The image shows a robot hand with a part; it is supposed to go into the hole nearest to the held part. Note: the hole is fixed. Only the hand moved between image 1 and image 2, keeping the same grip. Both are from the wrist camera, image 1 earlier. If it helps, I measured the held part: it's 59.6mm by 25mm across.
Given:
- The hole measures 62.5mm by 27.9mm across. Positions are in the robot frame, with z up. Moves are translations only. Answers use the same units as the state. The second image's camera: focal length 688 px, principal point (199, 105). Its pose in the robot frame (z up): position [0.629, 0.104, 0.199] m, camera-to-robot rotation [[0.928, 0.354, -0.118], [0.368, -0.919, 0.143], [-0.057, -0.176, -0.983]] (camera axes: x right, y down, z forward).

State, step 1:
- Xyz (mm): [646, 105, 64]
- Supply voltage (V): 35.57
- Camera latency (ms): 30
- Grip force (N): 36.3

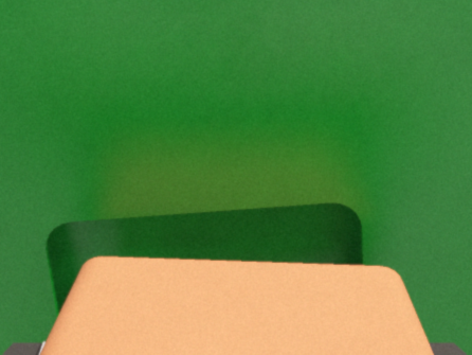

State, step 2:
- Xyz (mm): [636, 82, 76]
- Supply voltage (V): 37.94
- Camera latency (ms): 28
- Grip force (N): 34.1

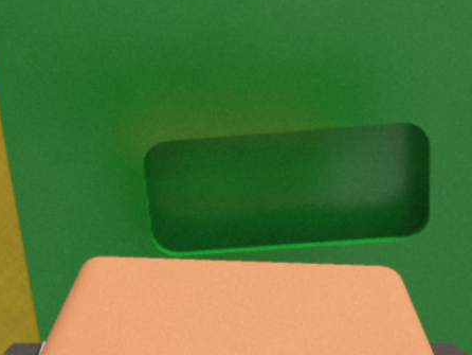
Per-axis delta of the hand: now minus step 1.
[-10, -23, 12]

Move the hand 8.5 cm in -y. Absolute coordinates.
[636, -3, 76]
